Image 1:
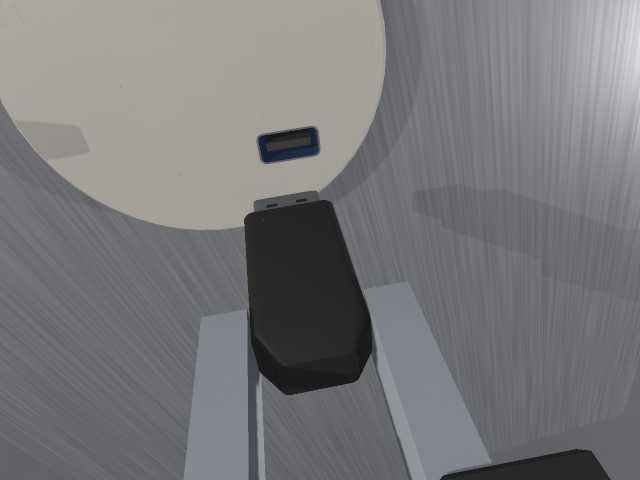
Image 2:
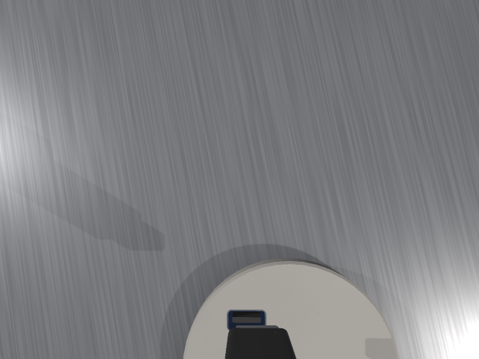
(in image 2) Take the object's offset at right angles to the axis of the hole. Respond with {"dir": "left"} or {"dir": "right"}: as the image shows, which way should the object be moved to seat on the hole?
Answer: {"dir": "left"}
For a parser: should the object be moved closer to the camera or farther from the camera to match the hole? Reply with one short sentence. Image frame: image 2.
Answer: It should be moved farther from the camera.
